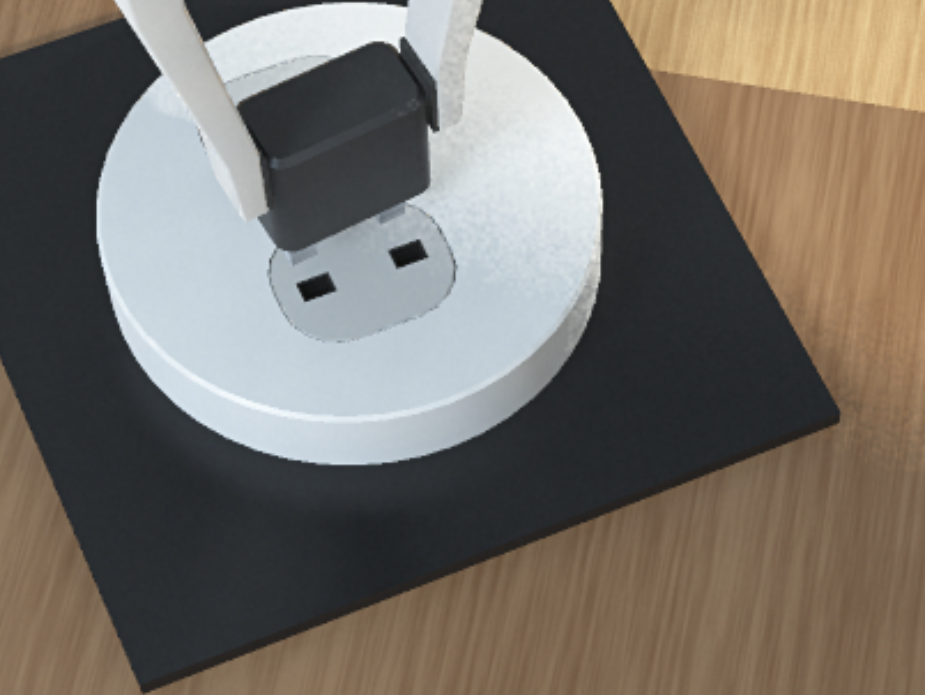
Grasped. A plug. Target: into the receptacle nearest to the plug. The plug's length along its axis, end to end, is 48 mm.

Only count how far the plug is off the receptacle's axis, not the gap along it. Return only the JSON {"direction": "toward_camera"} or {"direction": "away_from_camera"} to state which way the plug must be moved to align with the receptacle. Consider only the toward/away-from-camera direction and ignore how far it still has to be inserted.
{"direction": "toward_camera"}
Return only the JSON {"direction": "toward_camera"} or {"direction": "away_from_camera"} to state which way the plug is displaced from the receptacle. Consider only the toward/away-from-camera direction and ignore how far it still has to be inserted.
{"direction": "away_from_camera"}
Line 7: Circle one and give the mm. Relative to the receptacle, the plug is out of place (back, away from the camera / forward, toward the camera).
Back, away from the camera, 5.0 mm
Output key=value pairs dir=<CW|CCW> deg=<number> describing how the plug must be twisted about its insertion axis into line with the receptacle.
dir=CW deg=6
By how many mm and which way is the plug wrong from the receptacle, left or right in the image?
3.0 mm left
